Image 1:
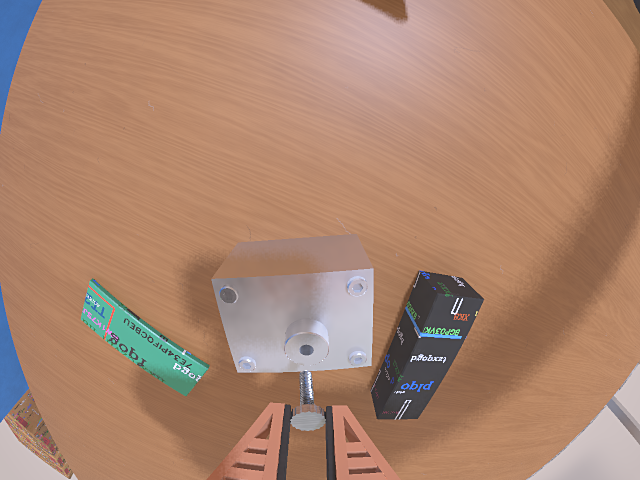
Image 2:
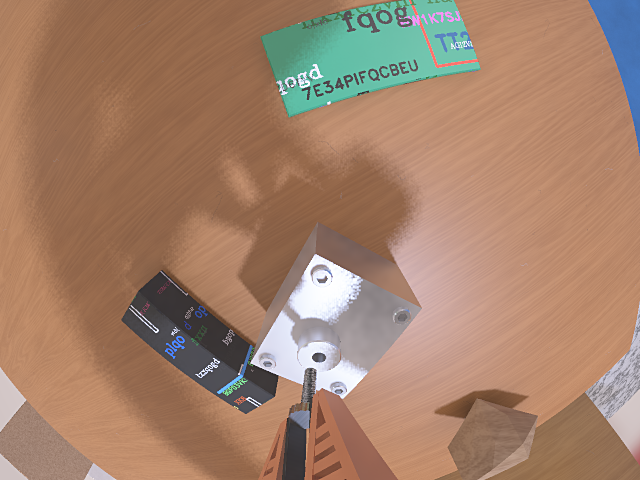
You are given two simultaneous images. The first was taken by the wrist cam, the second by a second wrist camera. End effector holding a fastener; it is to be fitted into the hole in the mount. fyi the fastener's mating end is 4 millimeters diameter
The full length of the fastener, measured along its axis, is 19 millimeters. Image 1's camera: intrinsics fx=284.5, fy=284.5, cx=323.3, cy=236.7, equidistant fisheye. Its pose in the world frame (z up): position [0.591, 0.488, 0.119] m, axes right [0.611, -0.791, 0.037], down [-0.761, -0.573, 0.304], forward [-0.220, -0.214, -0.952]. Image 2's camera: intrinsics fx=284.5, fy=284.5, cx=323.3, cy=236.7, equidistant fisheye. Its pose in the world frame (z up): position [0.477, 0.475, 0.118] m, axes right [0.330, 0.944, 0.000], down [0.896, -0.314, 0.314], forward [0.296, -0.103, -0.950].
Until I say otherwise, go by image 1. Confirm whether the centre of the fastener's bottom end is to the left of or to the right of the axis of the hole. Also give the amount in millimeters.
Left, 0.1 mm

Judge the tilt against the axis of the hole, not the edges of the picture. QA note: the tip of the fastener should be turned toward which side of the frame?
Right

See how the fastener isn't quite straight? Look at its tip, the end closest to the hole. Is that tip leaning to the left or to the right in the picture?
Left

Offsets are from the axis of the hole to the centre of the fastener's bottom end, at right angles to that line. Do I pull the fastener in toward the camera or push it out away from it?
Pull it in toward the camera, 3.0 mm.

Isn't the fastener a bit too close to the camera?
No

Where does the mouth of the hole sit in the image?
[306, 350]

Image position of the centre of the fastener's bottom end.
[305, 374]

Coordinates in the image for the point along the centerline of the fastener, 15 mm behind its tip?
[307, 411]

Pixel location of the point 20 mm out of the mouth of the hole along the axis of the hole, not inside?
[305, 395]

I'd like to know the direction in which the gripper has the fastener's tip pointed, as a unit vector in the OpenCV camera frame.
[-0.08, -0.31, 0.95]

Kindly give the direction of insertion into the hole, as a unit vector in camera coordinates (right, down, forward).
[-0.04, -0.30, 0.95]

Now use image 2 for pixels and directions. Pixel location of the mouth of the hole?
[319, 357]

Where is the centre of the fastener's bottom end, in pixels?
[311, 371]

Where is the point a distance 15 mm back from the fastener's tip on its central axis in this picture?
[307, 409]

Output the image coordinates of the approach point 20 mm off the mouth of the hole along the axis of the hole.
[318, 403]

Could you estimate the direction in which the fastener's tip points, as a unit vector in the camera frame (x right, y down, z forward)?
[0.03, -0.34, 0.94]

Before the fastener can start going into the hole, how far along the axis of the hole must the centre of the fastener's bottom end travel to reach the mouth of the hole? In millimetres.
8.5 mm

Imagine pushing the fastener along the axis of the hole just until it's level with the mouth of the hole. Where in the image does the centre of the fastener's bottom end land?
[311, 353]

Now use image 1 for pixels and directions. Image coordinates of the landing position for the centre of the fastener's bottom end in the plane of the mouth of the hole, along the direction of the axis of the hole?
[306, 356]
